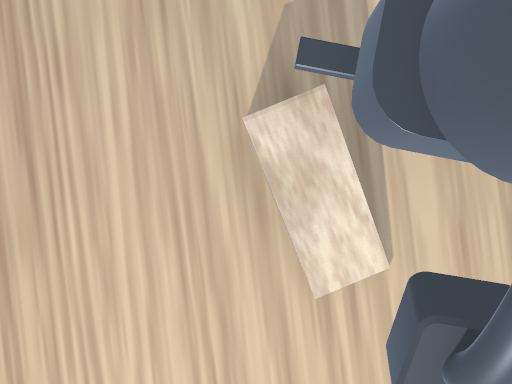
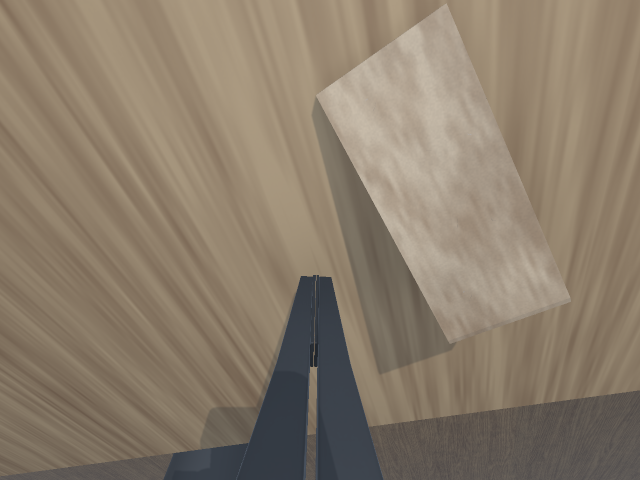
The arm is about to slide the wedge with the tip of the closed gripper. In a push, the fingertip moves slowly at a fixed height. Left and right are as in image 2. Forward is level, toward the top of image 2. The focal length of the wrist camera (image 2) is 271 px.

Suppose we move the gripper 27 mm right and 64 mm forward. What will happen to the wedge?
It slides, and turns clockwise by about 30° (seen from above).

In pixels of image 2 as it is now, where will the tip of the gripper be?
[405, 121]

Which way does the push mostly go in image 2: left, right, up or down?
up

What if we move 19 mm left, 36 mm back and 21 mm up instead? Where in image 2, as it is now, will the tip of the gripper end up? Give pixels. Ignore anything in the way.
[269, 384]

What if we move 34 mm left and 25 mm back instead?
[244, 327]

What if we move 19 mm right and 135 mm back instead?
[346, 438]

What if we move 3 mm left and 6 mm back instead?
[308, 296]
